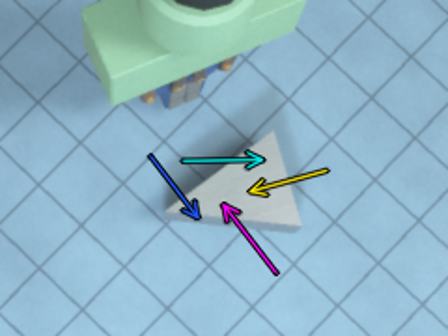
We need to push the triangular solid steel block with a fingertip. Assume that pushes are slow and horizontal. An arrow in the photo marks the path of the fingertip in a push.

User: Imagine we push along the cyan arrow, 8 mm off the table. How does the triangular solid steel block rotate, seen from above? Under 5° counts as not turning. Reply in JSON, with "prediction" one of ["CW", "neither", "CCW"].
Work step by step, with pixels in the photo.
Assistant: The push goes from [182, 160] to [262, 159].
In the photo, it goes mostly right.
The center of mass is at [244, 193].
The push's line passes above the center of mass.
Pushing right, above the center of mass, turns it clockwise.
Answer: {"prediction": "CW"}
